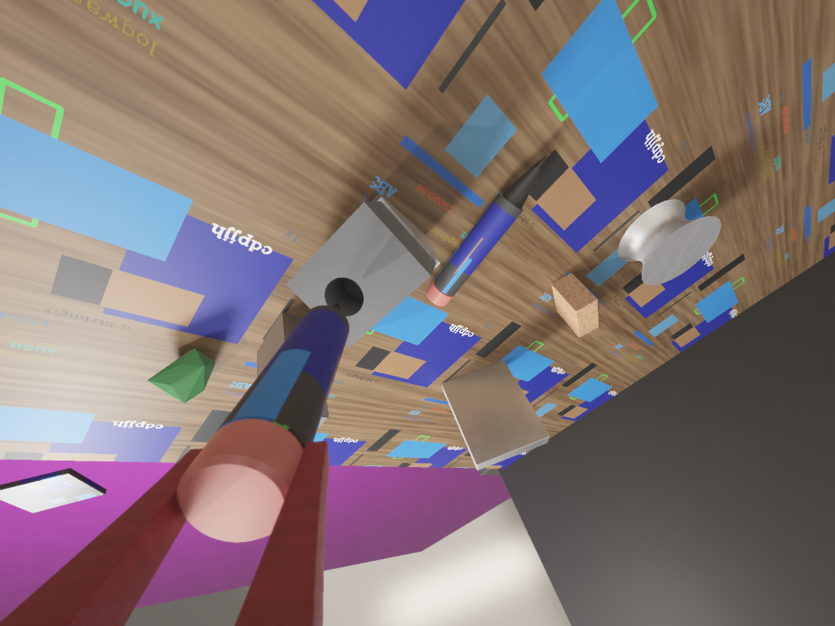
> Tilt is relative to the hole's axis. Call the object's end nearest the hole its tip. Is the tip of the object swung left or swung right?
It's swung left.
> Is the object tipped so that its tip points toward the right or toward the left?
Its tip points toward the left.
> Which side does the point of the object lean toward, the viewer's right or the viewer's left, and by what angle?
The viewer's left, 11°
